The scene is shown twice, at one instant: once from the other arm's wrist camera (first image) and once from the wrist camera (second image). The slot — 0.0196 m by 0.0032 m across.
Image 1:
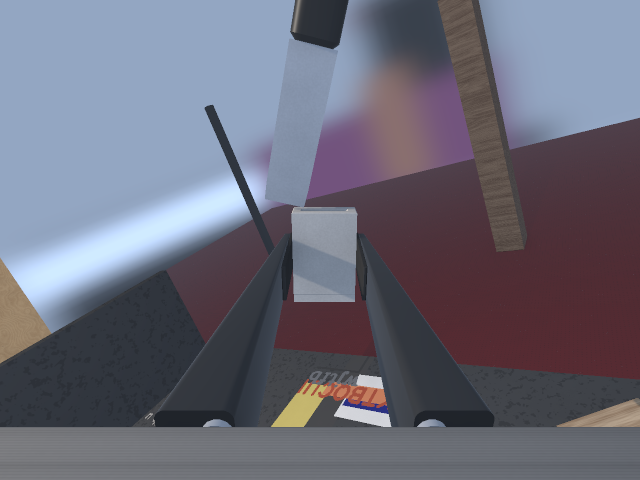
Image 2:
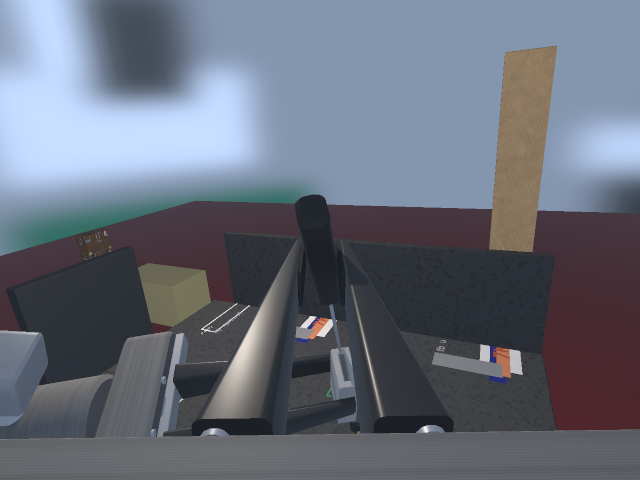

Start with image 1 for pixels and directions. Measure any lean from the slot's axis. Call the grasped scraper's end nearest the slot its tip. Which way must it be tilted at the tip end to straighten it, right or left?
right
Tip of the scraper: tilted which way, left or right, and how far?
12.2° to the left
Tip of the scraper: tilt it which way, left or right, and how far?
12.2° to the right
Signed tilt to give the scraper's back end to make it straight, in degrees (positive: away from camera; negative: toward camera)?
+9.0°
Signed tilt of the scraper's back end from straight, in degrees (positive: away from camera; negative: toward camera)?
-9.0°
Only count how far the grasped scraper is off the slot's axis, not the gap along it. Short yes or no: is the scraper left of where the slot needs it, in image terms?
Yes
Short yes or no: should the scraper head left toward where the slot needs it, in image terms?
No
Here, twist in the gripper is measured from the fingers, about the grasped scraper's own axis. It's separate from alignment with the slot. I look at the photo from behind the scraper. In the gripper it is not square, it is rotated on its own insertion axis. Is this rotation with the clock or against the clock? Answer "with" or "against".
against
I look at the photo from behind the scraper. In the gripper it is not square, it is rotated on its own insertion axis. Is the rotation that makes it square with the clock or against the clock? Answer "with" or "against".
with
